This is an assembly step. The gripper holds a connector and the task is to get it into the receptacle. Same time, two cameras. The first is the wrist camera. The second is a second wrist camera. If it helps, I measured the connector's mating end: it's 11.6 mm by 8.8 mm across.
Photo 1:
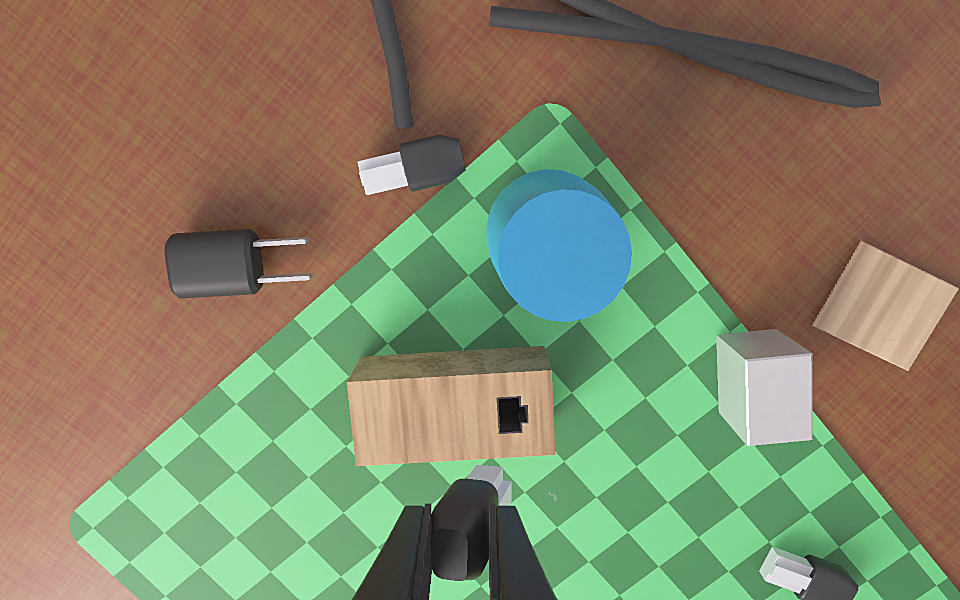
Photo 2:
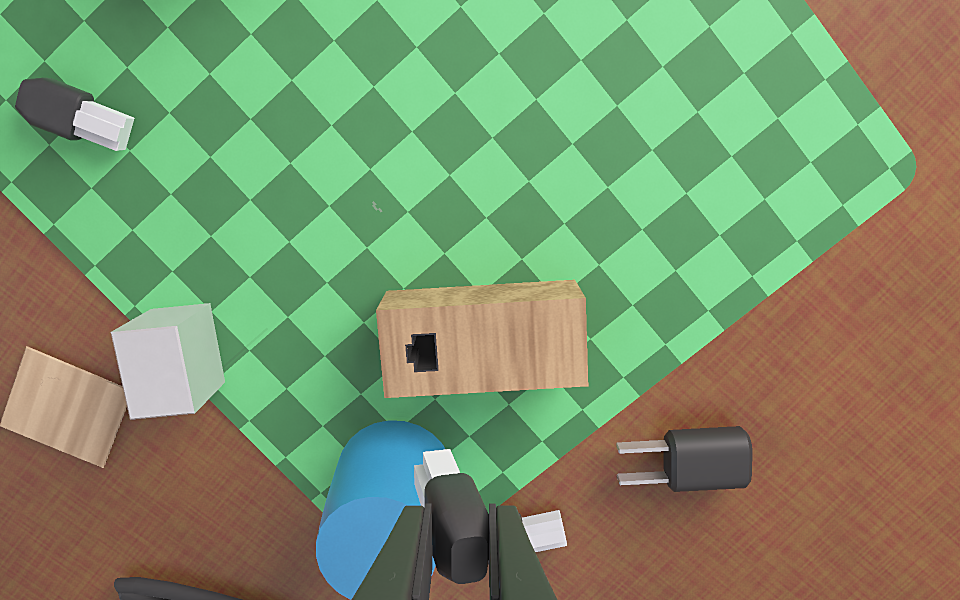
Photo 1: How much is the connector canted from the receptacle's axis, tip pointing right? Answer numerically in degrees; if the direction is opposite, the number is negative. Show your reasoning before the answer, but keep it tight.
Tip at (489, 488)
30 mm back along its center line: (456, 543)
If it were straight, that would be at (491, 556)
The difference has a component of 34.5 px left
At about 4.88 px/mm, that's 34.5 / 4.88 = 7.1 mm
Its back end leans asin(7.1 / 30) = 14° that way, so its tip points right
So: 14
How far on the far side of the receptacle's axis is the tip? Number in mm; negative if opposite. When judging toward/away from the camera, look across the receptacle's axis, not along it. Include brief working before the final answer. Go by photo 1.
Photo 1: tip at (489, 488), receptacle at (509, 415)
Photo 2: tip at (436, 471), receptacle at (424, 352)
Let g be the gap along the axis, d the offset away from photo 1's camera, and s the offset to the right in photo 1
s ≈ -7.0 mm
In photo 1 it looks 17.0 mm out along the axis: 0.37 g + 0.93 d + 0.03 s = 17.0
In photo 2 it looks 27.2 mm out along the axis: 0.31 g - 0.91 d + 0.29 s = 27.2
Solving: g = 68.6 mm, d = -8.8 mm
So: -8.8
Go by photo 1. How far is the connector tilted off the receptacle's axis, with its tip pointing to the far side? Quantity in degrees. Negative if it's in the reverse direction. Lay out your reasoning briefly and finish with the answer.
Tip at (489, 488)
30 mm back along its center line: (456, 543)
If it were straight, that would be at (491, 556)
The difference has a component of 12.2 px to the near side
At about 4.41 px/mm, that's 12.2 / 4.41 = 2.8 mm
Its back end leans asin(2.8 / 30) = 5° that way, so its tip points to the far side
So: 5
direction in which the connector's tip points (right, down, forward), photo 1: [0.24, -0.14, 0.96]
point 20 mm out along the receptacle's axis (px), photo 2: (420, 372)
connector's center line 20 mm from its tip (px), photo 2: (453, 518)
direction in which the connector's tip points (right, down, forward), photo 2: [-0.24, -0.30, 0.92]
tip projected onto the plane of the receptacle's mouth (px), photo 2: (448, 376)
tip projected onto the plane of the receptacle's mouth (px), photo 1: (487, 391)
